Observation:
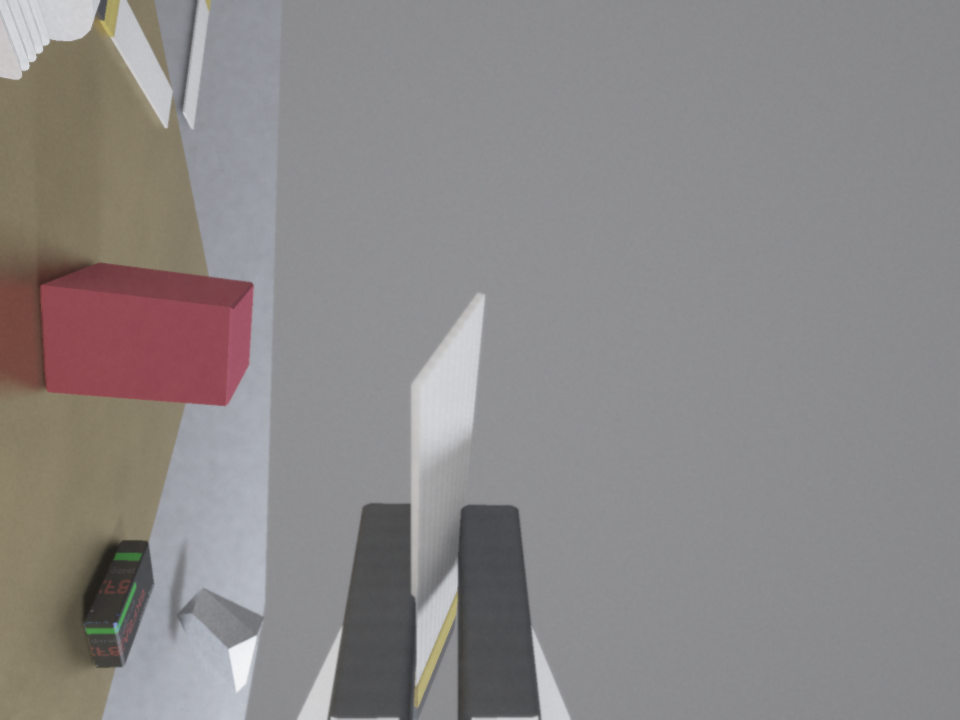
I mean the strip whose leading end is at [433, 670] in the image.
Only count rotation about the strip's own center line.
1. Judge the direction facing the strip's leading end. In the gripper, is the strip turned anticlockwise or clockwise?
Anticlockwise
